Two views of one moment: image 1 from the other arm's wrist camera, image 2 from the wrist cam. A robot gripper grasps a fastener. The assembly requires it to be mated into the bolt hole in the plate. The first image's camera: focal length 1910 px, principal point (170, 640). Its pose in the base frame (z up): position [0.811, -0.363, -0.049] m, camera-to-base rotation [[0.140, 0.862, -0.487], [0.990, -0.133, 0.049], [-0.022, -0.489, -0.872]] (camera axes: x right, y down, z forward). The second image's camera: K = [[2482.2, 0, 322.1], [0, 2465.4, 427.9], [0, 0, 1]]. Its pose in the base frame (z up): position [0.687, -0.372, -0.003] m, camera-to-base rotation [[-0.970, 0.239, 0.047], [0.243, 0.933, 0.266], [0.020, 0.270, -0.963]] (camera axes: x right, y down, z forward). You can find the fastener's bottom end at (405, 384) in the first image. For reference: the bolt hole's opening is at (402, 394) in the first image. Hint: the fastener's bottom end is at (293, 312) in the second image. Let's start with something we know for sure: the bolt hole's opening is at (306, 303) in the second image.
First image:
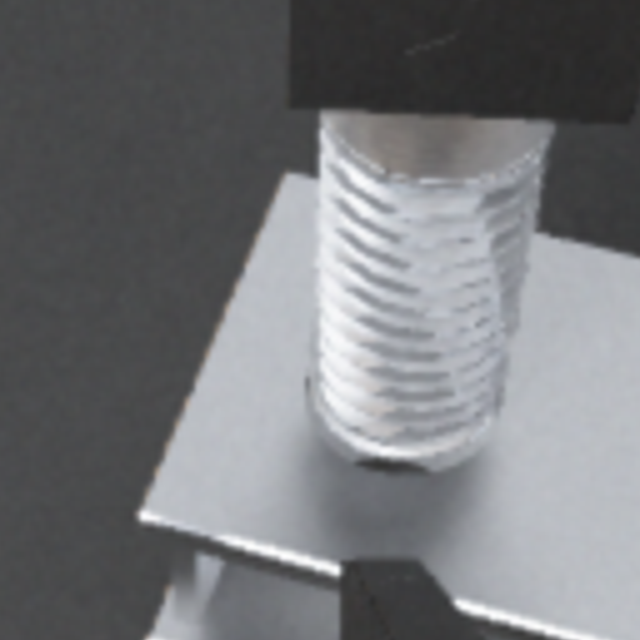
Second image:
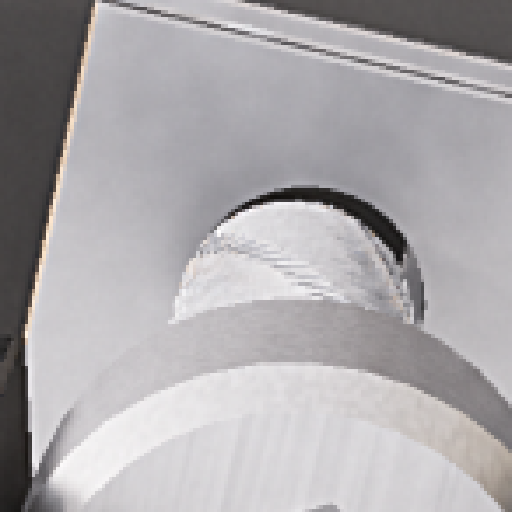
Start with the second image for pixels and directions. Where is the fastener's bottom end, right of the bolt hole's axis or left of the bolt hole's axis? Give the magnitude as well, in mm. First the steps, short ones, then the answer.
Tip at (293, 312), bolt hole at (306, 303)
Gap along the axis ≈ 3.2 mm
Pushed straight in, it lands at (292, 303)
Its miss has a component of 13.7 px left
Scale that way ≈ 11.73 px/mm
Offset = 13.7 / 11.73 = 1.2 mm
Answer: 1.2 mm left
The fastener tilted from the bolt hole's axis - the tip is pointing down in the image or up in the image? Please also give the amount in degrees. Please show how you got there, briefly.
Tip at (293, 312)
50 mm back along its center line: (292, 474)
If it were straight, that would be at (299, 484)
The difference has a component of 9.9 px up in the image
At about 14.71 px/mm, that's 9.9 / 14.71 = 0.7 mm
Its tail end leans asin(0.7 / 50) = 1° that way, so its tip points down in the image
Answer: 1° down
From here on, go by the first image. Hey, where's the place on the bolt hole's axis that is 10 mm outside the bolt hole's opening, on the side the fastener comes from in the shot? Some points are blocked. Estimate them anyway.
(411, 333)
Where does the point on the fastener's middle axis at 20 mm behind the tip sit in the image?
(420, 255)
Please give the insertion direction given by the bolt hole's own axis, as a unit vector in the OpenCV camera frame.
[0.02, 0.49, 0.87]
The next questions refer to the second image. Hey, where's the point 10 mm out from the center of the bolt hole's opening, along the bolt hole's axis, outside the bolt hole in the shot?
(308, 330)
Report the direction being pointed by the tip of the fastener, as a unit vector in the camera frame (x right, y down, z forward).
[-0.01, -0.26, 0.97]
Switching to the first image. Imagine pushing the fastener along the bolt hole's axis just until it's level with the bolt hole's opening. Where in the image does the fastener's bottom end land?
(402, 403)
